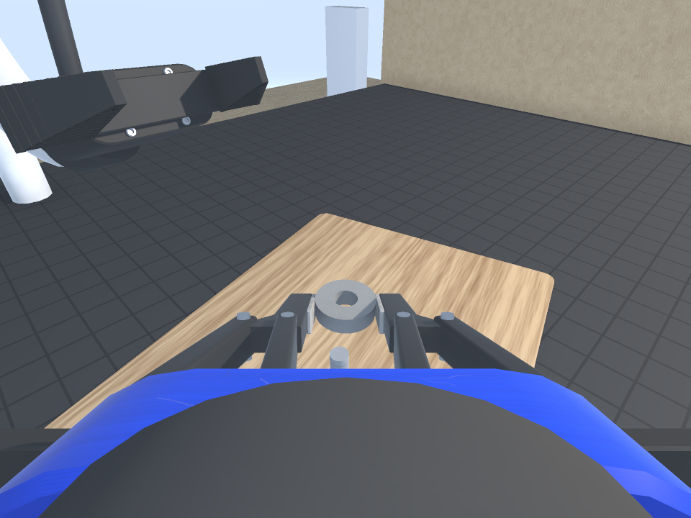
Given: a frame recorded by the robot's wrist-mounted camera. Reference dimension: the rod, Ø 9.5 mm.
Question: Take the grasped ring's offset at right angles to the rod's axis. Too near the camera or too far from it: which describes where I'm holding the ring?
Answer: Too near the camera.
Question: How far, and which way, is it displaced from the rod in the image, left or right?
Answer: 2.8 mm right
